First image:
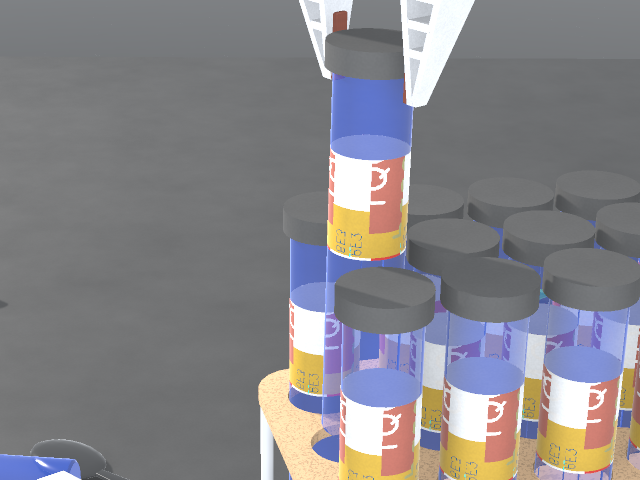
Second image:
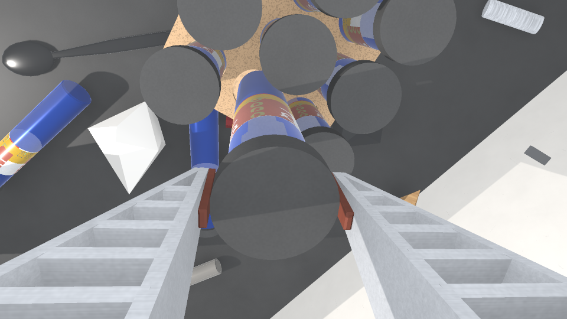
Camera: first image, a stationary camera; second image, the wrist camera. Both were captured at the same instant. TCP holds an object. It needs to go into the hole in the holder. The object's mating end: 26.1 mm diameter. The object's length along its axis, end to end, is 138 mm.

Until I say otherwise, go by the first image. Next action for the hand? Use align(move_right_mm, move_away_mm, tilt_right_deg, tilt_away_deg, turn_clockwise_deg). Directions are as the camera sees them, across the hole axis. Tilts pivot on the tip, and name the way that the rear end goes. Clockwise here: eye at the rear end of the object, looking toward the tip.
align(-3.2, 1.3, -1, 0, 0)
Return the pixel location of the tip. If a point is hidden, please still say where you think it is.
(358, 425)
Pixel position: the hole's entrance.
(349, 443)
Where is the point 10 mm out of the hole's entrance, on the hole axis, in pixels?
(349, 418)
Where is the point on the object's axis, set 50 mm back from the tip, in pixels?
(364, 295)
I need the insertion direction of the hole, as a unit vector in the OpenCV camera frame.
[-0.01, 0.92, 0.39]
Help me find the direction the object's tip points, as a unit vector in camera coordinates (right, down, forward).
[-0.03, 0.92, 0.38]
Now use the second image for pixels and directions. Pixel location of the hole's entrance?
(253, 90)
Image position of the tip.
(259, 91)
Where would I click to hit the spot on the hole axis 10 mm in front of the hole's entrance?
(254, 94)
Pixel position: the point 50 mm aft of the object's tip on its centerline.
(262, 112)
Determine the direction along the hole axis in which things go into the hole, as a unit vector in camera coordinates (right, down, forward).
[-0.09, -0.40, 0.91]
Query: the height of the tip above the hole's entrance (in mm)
8.0 mm
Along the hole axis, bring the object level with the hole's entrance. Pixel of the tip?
(258, 89)
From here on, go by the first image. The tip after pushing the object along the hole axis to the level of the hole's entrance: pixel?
(358, 445)
